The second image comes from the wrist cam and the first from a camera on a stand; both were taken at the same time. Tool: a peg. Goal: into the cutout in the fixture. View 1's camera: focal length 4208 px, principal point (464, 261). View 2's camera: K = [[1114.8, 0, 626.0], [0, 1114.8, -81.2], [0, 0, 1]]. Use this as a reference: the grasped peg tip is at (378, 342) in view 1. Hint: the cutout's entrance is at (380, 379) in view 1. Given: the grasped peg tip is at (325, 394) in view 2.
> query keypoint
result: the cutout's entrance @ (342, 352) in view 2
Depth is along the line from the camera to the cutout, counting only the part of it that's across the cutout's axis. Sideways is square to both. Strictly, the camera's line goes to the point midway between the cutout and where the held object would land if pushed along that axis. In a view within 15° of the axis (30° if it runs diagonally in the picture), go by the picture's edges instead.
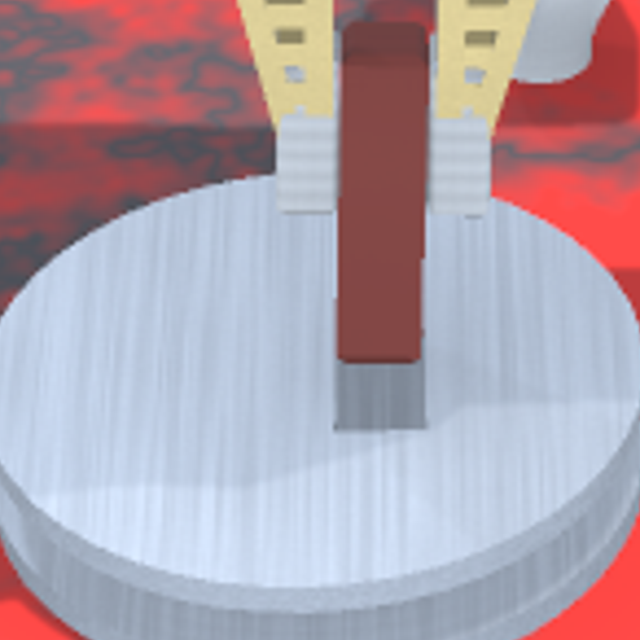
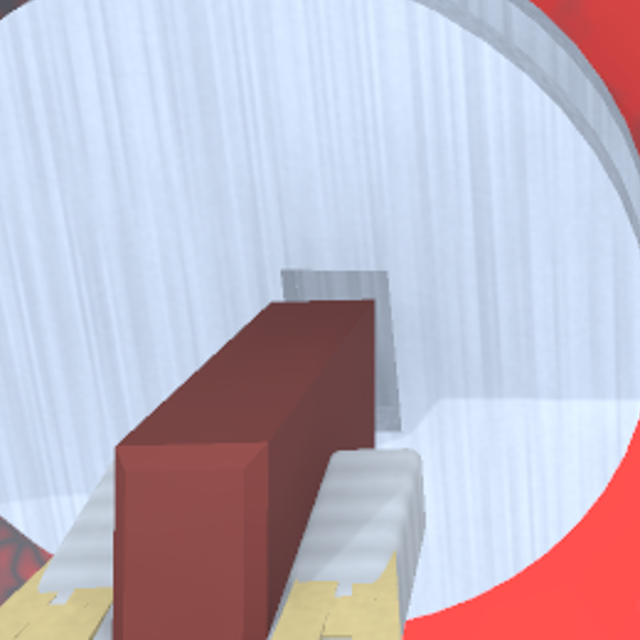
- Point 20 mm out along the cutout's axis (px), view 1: (373, 234)
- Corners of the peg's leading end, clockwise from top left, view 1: (346, 321), (410, 322), (410, 364), (345, 363)
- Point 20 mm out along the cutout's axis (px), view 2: (270, 520)
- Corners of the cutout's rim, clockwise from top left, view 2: (280, 269), (387, 270), (401, 431), (299, 430)
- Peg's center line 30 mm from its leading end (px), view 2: (209, 562)
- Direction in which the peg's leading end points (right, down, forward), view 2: [-0.02, 0.07, 1.00]
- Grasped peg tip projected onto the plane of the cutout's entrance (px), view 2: (342, 355)
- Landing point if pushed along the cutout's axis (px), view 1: (380, 380)
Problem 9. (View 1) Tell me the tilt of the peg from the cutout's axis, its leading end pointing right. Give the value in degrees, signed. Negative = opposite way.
-4
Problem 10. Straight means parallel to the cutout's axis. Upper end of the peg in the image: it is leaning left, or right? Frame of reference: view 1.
right
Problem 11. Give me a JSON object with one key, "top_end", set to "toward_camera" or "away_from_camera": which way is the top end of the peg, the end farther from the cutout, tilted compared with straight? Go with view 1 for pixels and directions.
{"top_end": "away_from_camera"}
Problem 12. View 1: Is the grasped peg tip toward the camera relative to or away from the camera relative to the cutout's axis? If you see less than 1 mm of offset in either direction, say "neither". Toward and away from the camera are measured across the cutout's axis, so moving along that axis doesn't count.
neither
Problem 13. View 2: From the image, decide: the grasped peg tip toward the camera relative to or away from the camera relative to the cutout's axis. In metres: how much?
0.000 m
